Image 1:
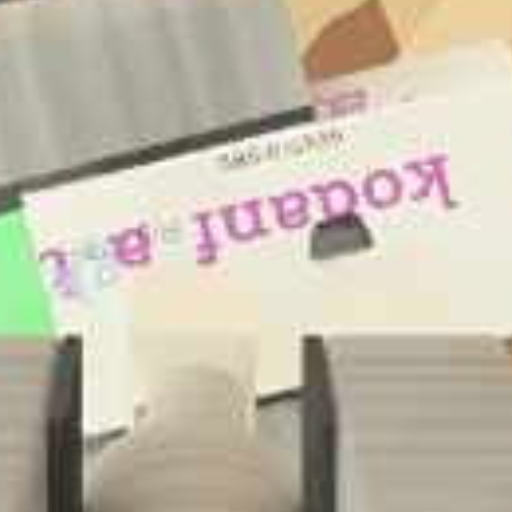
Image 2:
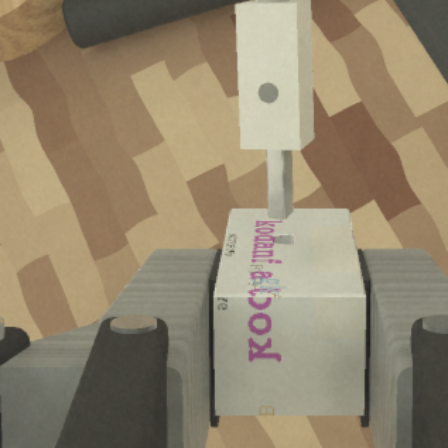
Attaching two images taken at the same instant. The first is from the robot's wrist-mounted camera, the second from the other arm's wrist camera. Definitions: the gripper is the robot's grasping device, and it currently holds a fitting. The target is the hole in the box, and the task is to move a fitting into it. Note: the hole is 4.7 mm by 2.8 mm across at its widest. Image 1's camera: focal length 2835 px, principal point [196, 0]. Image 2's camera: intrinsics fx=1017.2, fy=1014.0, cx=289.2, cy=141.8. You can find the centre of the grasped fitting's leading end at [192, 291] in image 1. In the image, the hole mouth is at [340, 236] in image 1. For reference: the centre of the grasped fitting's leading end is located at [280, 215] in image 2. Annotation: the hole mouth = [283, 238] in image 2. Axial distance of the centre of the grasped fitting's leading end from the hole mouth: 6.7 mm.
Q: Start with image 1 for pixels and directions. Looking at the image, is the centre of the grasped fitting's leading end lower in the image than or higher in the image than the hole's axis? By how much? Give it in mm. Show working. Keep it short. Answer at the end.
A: Tip at [192, 291], hole at [340, 236]
Gap along the axis ≈ 6.7 mm
Pushed straight in, it lands at [194, 267]
Its miss has a component of 31.5 px down in the image
Scale that way ≈ 13.63 px/mm
Offset = 31.5 / 13.63 = 2.3 mm
So: 2.3 mm lower
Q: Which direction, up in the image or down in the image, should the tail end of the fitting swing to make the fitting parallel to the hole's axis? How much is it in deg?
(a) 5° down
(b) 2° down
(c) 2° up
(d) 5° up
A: b
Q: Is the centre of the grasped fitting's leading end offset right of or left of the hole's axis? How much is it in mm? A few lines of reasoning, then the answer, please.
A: Tip at [192, 291], hole at [340, 236]
Gap along the axis ≈ 6.7 mm
Pushed straight in, it lands at [194, 267]
Its miss has a component of 145.4 px left
Scale that way ≈ 14.0 px/mm
Offset = 145.4 / 14.0 = 10.4 mm
So: 10.4 mm left
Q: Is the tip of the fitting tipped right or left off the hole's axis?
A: left
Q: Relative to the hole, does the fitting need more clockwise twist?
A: No.
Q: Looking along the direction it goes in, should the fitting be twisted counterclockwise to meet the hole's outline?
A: Yes.
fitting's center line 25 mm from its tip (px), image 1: [192, 384]
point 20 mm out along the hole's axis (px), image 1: [347, 310]
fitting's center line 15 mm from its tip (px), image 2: [276, 100]
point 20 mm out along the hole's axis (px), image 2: [283, 99]
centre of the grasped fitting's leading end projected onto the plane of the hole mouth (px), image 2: [280, 264]
